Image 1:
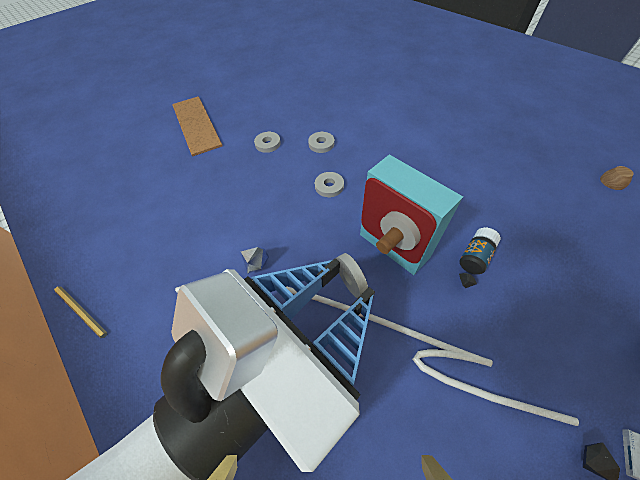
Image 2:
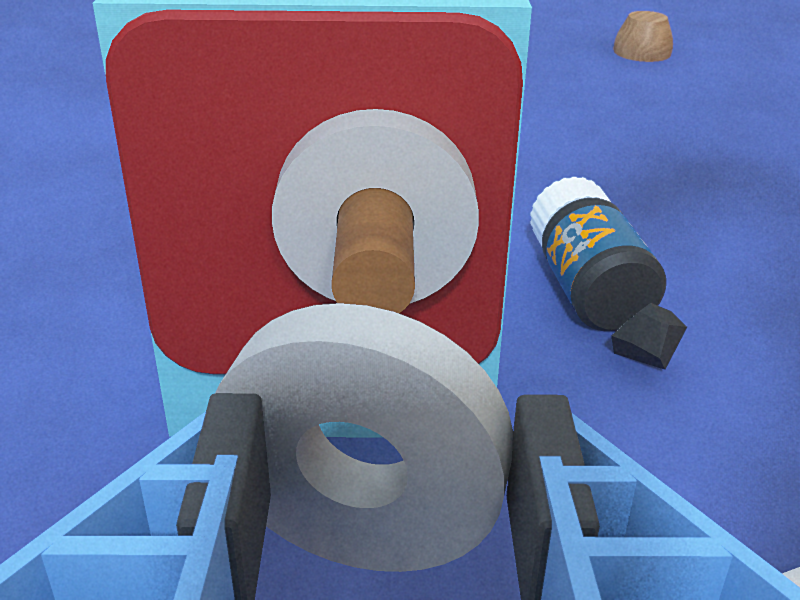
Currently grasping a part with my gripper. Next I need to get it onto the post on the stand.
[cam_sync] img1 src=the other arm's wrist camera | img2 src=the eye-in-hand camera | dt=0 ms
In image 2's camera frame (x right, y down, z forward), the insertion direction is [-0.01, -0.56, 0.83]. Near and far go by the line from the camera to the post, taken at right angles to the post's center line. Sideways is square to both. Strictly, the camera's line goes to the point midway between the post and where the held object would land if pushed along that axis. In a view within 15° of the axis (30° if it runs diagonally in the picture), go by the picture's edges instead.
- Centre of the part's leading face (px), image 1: [355, 273]
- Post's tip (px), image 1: [382, 248]
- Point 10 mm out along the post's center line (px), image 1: [374, 255]
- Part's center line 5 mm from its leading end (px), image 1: [349, 276]
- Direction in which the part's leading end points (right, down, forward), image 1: [0.87, -0.44, 0.23]
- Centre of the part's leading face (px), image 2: [369, 423]
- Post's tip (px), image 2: [373, 286]
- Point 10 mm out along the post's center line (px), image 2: [371, 323]
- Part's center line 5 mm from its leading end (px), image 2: [357, 451]
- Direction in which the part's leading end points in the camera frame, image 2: [0.25, -0.55, 0.80]
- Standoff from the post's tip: 33.5 mm
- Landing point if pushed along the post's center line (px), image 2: [373, 278]
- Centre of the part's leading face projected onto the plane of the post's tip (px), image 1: [382, 247]
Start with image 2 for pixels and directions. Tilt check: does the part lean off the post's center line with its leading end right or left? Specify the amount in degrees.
Right, 15°
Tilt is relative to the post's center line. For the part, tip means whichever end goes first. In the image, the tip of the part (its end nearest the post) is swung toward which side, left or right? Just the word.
right
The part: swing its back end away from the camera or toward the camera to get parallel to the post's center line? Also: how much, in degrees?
Toward, 1°
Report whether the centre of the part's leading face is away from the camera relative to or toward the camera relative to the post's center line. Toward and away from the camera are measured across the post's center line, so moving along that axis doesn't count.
Toward
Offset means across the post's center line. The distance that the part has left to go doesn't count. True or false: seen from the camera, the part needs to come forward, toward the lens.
False
